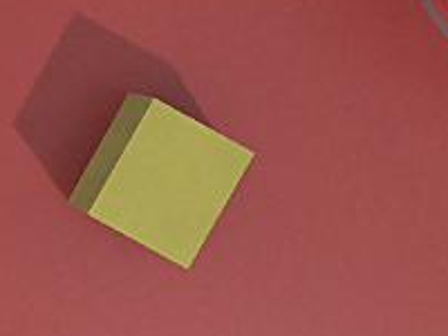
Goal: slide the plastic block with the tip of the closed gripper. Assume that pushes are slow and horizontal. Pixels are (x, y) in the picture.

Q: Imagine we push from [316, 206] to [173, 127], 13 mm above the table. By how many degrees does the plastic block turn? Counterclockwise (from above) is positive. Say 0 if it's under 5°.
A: 49
